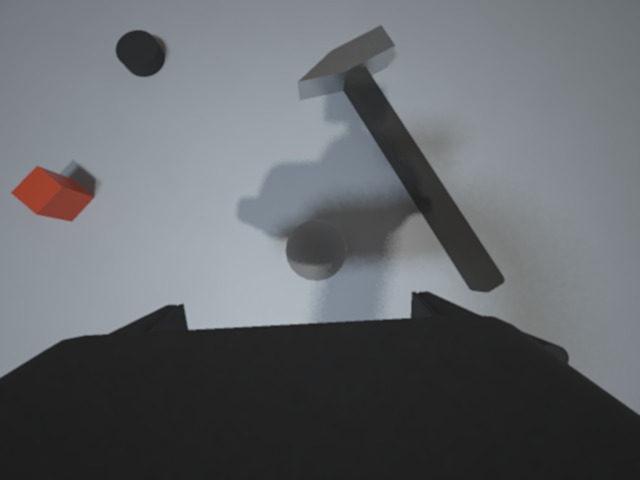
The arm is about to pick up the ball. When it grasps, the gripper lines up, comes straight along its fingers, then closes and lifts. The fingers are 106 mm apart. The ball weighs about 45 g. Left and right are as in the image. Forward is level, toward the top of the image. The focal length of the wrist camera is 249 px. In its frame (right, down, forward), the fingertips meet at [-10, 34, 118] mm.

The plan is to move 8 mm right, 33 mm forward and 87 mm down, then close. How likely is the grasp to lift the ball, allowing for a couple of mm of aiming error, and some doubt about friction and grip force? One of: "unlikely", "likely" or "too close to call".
likely

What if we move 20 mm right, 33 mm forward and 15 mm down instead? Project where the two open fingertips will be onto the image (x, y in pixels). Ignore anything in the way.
[241, 249] and [433, 240]

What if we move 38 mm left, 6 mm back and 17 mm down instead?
[131, 324] and [329, 313]

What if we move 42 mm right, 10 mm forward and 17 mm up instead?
[269, 301] and [526, 287]

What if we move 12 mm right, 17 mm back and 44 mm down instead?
[239, 333] and [405, 324]
